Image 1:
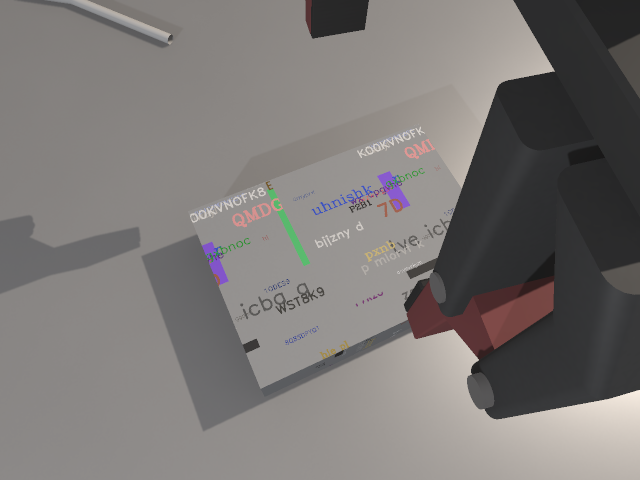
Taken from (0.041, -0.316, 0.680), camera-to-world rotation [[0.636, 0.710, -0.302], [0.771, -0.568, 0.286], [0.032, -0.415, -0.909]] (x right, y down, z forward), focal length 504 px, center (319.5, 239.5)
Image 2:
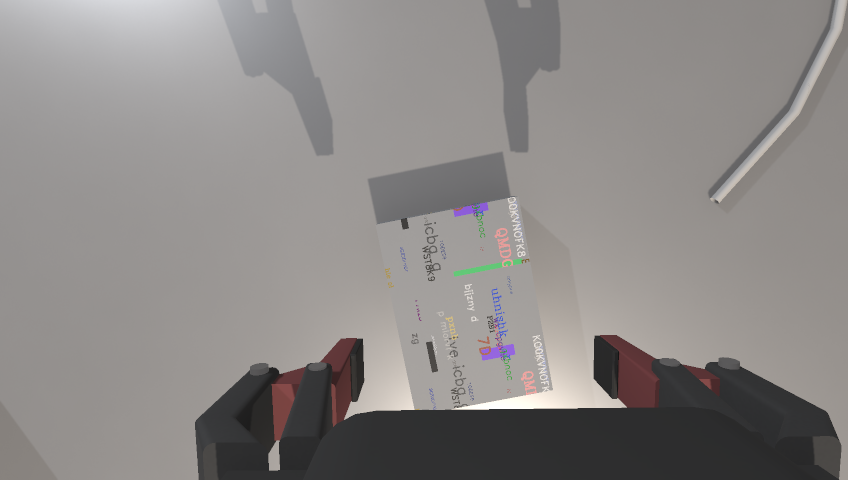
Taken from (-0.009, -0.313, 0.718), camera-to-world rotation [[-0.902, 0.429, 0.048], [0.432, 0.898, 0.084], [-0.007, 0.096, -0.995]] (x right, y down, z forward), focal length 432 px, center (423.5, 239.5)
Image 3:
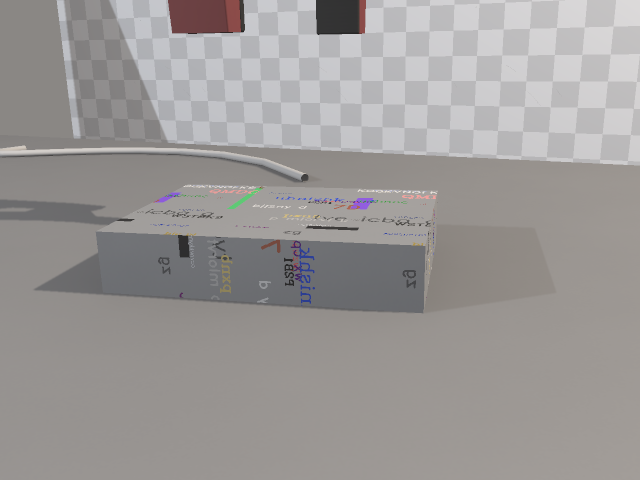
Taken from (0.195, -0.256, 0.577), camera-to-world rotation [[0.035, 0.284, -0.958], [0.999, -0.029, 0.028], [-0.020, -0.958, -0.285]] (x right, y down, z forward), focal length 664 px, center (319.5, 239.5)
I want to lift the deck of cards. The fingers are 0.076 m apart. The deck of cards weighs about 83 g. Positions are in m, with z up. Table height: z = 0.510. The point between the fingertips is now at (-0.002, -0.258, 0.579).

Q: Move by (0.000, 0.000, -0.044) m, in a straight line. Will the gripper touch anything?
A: No.
